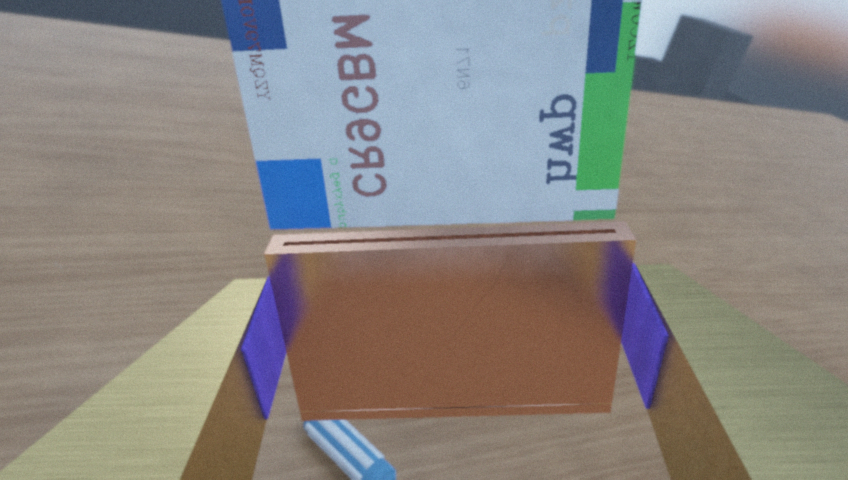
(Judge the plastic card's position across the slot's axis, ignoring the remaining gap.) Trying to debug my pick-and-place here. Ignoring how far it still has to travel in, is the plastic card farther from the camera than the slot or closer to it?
Closer
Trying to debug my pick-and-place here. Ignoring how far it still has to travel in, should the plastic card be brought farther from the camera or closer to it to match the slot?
Farther
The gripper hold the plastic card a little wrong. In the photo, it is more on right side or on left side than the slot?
Left side
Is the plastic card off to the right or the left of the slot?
It's off to the left.
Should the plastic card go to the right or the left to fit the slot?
It should go to the right.
